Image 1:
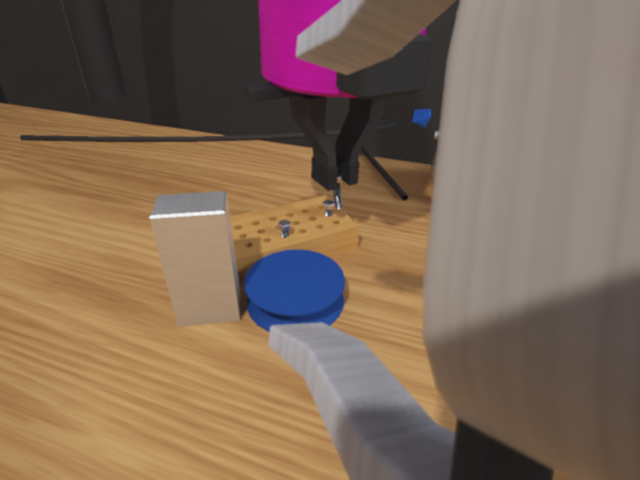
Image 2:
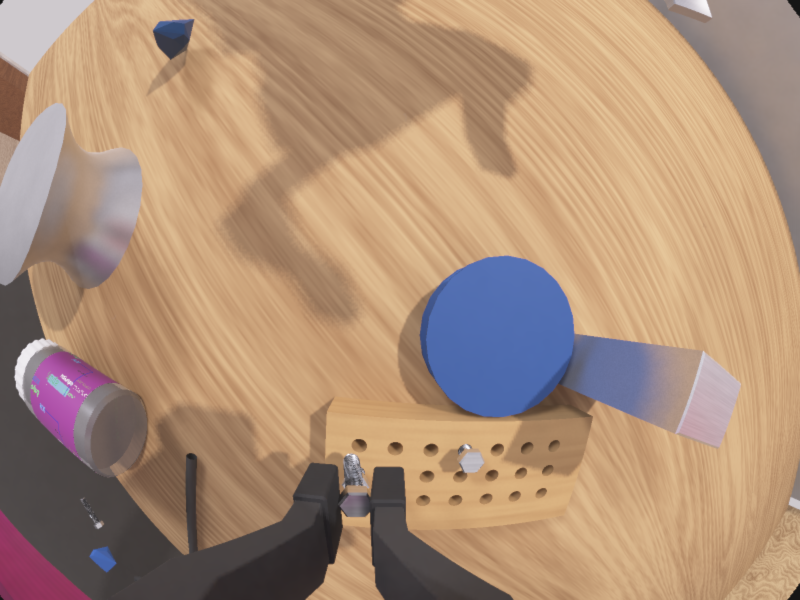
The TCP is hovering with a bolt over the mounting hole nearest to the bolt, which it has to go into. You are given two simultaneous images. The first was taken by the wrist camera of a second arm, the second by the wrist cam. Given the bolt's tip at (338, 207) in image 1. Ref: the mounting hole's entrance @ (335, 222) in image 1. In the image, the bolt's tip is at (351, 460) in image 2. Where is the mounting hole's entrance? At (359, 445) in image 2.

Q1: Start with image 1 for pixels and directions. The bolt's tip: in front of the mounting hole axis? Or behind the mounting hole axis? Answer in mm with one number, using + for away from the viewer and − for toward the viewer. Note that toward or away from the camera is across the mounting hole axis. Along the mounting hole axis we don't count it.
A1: +0.4
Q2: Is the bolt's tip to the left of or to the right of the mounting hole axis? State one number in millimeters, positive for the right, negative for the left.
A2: +1.6
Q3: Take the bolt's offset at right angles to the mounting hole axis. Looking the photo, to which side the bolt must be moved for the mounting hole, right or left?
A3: Left
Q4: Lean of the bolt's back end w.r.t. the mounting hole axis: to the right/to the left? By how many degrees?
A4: 7.0° left
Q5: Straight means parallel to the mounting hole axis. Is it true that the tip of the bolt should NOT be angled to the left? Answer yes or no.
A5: no
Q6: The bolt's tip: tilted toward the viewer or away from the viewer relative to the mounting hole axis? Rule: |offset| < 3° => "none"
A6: away
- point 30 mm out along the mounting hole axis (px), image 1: (337, 182)
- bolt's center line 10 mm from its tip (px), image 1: (337, 194)
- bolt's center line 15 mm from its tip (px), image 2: (354, 486)
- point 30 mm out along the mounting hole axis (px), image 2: (350, 495)
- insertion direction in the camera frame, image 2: [-0.04, 0.02, 1.00]
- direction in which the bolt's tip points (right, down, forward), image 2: [-0.18, 0.02, 0.98]
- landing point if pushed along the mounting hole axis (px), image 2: (354, 444)
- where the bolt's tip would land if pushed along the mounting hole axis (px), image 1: (338, 222)
